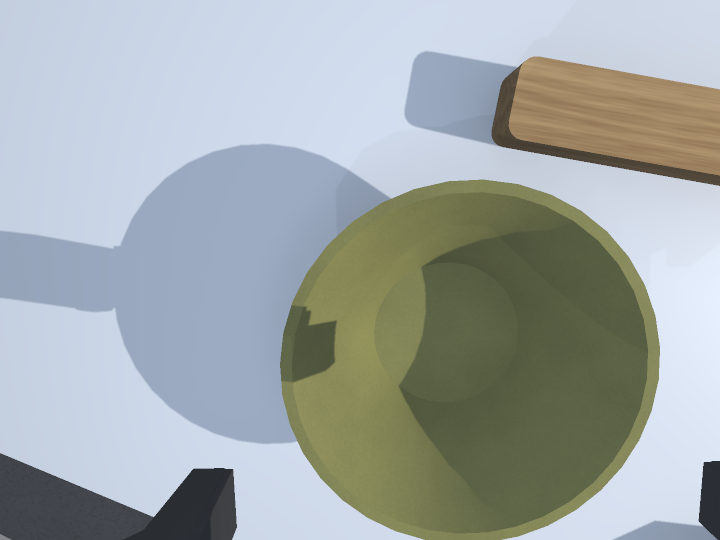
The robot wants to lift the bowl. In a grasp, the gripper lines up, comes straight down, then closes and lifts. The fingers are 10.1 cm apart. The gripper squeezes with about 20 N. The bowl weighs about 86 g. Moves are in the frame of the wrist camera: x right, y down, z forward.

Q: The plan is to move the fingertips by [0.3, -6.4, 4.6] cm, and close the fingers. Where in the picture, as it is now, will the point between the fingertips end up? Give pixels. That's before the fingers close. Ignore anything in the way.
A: [443, 221]

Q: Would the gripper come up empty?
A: Yes
